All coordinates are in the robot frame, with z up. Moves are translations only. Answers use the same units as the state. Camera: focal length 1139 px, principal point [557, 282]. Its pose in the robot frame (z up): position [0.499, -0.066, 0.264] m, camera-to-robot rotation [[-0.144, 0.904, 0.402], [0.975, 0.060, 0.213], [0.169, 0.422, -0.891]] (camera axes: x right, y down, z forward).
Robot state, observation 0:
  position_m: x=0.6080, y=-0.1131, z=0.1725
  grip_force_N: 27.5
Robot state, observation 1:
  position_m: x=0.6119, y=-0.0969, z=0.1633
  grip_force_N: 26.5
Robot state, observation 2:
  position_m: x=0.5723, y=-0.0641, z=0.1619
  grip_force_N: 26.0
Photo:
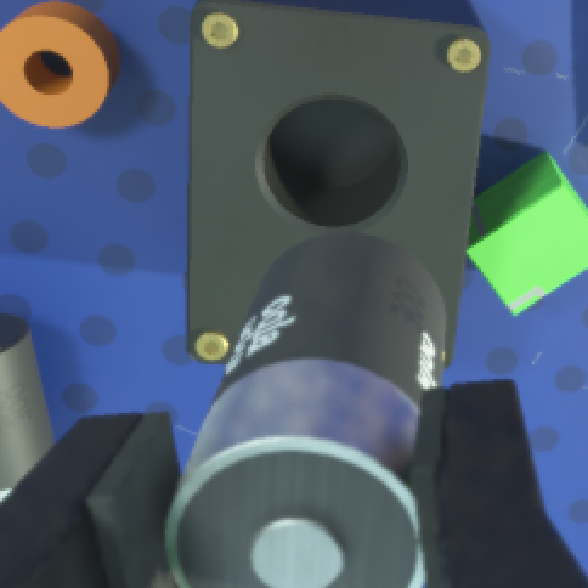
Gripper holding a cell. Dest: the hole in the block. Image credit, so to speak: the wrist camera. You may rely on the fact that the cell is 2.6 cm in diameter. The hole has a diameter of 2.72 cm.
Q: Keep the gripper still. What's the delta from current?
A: x=0.0000, y=0.0000, z=0.0000

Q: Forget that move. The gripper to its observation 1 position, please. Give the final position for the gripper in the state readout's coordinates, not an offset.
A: x=0.6119, y=-0.0969, z=0.1633

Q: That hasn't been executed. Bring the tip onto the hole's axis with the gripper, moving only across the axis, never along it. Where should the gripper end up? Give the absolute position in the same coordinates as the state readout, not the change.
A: x=0.5781, y=-0.0668, z=0.1619
